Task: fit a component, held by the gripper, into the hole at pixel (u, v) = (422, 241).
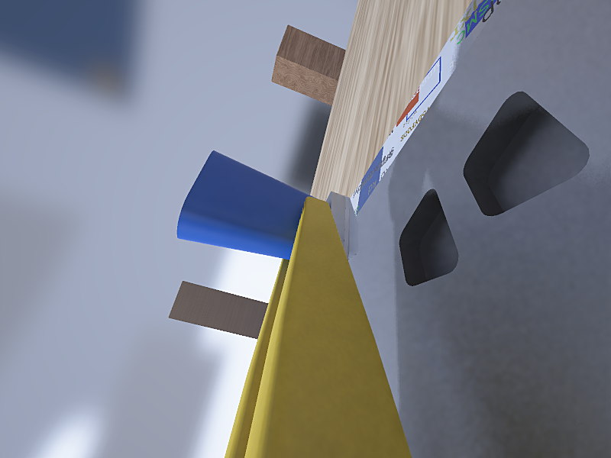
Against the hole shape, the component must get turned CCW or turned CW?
CCW

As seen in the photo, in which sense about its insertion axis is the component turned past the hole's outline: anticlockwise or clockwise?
clockwise

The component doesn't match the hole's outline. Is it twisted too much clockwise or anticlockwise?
clockwise

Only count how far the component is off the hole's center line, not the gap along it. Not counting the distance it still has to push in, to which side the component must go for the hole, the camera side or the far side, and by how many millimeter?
To the camera side, 17 mm.

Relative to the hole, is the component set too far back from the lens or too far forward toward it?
Too far back from the lens, 17 mm.

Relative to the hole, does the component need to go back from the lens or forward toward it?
Forward toward the lens, 17 mm.

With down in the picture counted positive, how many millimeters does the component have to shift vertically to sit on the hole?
-6 mm

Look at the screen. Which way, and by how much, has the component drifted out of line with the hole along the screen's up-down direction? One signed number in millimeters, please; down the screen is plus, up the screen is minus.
+6 mm

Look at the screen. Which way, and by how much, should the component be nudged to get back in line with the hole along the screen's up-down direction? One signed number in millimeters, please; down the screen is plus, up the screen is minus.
-6 mm
